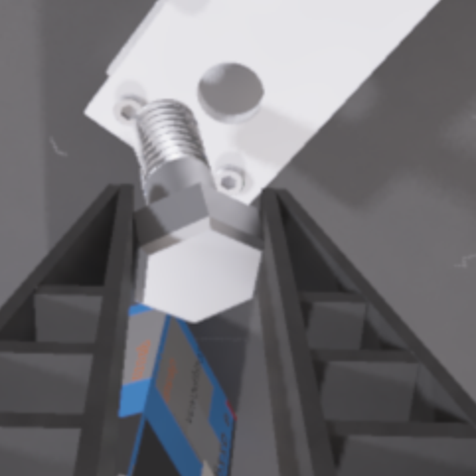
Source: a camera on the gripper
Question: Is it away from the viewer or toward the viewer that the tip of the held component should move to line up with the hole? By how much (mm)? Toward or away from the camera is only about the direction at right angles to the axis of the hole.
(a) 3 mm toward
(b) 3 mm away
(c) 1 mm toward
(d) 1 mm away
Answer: a

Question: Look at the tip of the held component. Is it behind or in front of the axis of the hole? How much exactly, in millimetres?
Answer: behind, 3 mm

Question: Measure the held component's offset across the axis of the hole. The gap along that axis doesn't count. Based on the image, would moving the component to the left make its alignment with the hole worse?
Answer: Yes

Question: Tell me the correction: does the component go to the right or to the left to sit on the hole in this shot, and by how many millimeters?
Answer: To the right, 9 millimeters

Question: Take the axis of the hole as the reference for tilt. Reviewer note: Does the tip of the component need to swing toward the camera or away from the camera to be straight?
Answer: The tip needs to swing 6° away from the camera.

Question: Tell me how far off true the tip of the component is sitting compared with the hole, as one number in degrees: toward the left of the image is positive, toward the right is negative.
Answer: 19°

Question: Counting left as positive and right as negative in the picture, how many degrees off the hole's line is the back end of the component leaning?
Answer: -19°

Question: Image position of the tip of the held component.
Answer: (163, 124)

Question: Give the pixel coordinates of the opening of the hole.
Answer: (230, 93)

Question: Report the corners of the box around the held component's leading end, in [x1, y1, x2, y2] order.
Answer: [132, 97, 195, 150]

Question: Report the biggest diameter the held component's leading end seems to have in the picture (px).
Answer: 64 px

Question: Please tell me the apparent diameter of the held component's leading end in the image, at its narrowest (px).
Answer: 51 px

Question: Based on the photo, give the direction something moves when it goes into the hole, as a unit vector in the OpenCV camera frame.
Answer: [0.13, -0.48, 0.87]

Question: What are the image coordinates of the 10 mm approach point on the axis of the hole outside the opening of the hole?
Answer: (224, 120)

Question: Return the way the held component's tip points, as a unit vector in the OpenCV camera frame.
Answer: [-0.16, -0.62, 0.77]

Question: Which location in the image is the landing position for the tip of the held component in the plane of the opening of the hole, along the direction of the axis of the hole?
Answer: (174, 94)

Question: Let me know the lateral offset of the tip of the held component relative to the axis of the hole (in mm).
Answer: 9 mm
